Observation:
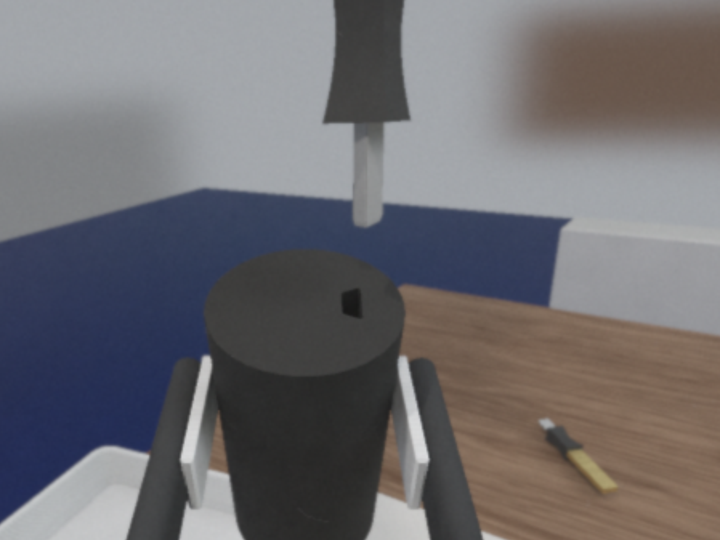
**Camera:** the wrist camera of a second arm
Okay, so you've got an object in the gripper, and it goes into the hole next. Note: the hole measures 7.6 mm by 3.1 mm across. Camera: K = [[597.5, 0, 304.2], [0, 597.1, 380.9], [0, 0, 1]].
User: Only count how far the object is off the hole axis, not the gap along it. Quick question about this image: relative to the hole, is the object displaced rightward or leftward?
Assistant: It's displaced rightward.
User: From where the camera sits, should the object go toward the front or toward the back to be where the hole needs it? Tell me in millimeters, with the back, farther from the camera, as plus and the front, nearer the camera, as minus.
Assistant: -6.8 mm
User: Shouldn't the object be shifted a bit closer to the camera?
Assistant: Yes
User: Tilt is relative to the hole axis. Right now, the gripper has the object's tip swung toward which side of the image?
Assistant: Right
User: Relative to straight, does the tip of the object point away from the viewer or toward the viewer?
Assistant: toward
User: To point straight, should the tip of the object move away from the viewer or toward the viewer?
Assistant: away
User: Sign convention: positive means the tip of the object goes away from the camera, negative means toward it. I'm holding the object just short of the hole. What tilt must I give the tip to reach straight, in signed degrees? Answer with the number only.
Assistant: 21
